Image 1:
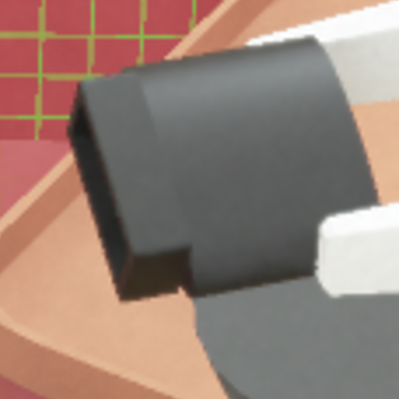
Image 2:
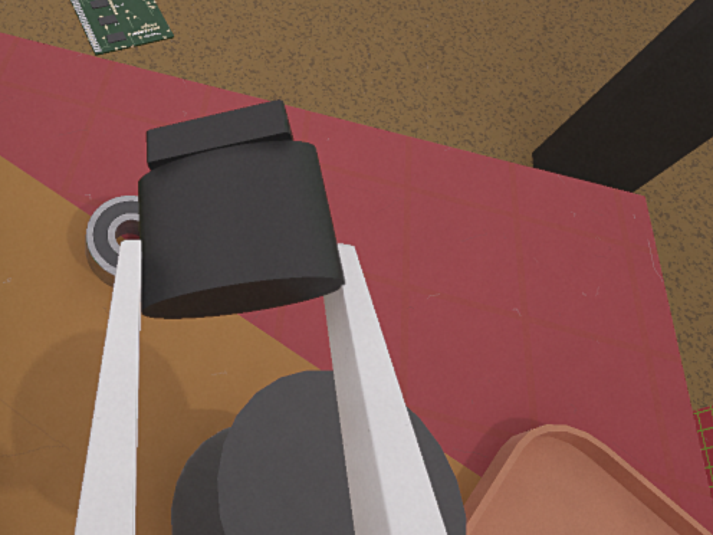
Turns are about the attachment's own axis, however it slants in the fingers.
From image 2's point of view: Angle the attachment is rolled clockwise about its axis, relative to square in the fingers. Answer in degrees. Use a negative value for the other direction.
-19

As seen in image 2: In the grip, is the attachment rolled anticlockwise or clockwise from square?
anticlockwise

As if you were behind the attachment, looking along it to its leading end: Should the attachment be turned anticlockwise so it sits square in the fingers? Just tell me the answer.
no

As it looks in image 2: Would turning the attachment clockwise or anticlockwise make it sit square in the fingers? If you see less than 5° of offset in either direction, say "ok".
clockwise
